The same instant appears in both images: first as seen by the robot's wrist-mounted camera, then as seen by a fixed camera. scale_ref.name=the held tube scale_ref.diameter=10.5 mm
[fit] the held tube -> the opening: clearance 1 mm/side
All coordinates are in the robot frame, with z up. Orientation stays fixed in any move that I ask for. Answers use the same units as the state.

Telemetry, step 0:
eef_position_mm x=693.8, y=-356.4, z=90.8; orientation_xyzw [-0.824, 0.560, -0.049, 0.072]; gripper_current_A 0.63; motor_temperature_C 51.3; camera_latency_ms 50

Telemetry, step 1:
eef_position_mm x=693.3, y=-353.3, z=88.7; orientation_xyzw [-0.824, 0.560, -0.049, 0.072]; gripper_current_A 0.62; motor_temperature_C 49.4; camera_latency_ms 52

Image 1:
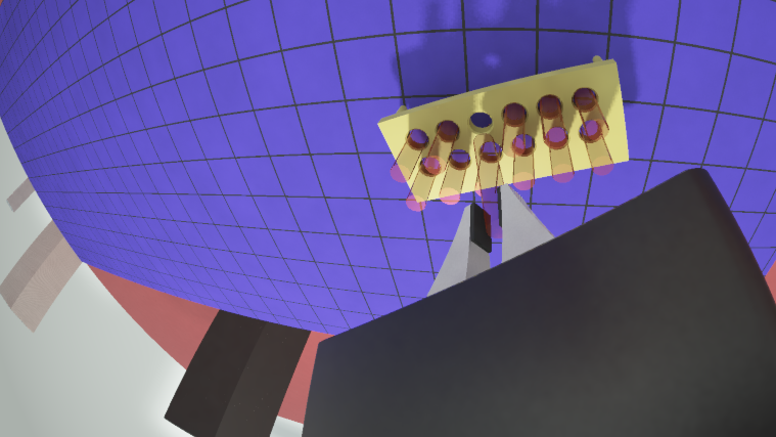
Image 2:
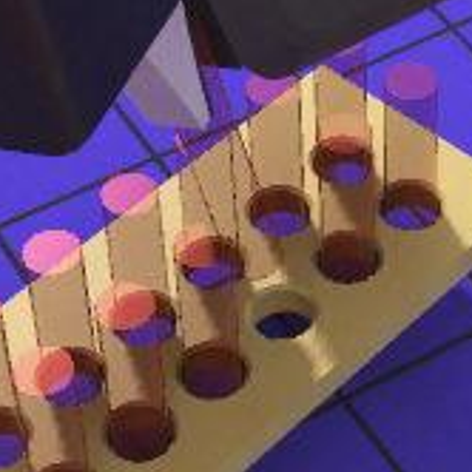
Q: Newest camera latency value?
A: 52 ms
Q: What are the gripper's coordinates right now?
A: x=693.3, y=-353.3, z=88.7
